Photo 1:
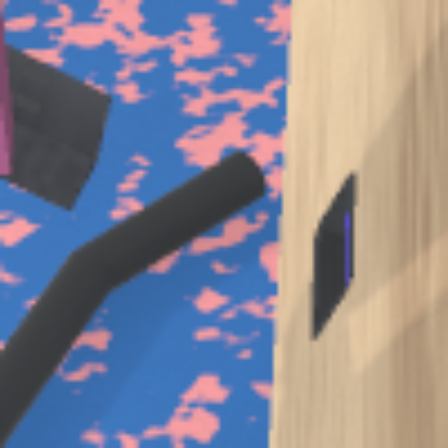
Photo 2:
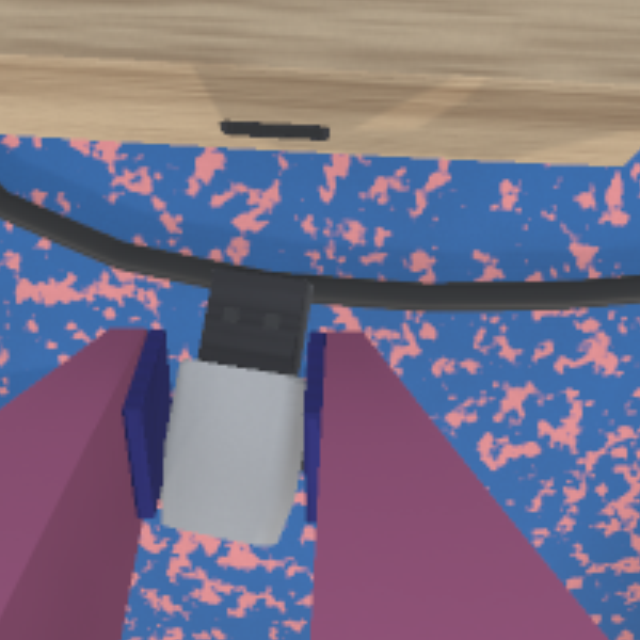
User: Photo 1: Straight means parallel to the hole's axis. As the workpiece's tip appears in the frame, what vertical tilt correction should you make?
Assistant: Tip tilted up
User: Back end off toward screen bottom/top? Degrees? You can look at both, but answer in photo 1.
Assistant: Toward screen top, 3°
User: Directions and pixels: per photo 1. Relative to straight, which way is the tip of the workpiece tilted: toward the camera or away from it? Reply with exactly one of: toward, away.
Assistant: toward
